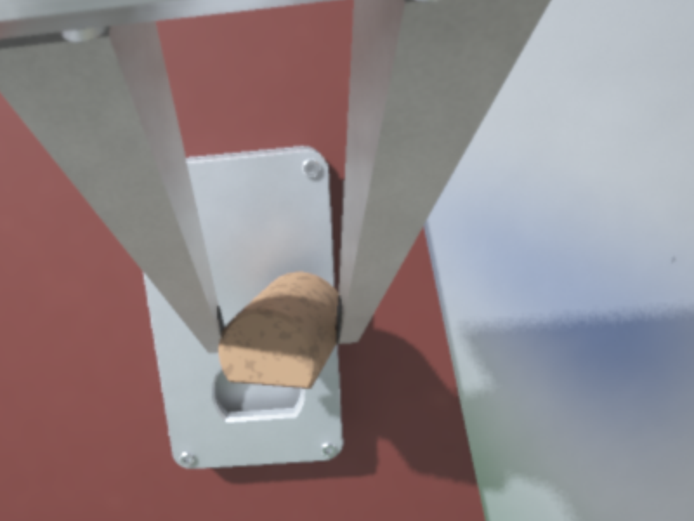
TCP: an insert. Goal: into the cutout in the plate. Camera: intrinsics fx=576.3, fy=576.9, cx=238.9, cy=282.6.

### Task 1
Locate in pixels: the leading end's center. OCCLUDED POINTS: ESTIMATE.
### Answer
[303, 312]

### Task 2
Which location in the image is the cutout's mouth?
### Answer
[258, 393]

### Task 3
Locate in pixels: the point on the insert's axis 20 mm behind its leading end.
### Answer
[285, 335]

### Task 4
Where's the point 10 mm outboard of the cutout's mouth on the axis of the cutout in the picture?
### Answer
[258, 407]

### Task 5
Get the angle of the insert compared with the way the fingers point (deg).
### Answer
50

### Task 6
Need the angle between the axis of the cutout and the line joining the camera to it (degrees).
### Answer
29

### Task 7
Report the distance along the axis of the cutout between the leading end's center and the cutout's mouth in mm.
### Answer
11 mm

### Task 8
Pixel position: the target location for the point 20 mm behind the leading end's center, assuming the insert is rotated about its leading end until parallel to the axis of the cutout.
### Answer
[308, 338]

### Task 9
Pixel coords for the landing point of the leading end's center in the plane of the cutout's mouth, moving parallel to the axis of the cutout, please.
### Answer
[301, 300]

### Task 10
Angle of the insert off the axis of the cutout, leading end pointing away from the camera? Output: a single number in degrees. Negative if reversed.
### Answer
3

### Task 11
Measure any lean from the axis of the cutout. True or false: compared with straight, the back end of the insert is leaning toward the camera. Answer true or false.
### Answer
true

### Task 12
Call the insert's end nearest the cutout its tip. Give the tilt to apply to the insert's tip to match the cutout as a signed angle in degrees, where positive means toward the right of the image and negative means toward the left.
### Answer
-19°

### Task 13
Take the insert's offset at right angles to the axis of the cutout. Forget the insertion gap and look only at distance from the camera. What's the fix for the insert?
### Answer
Move it away from the camera.
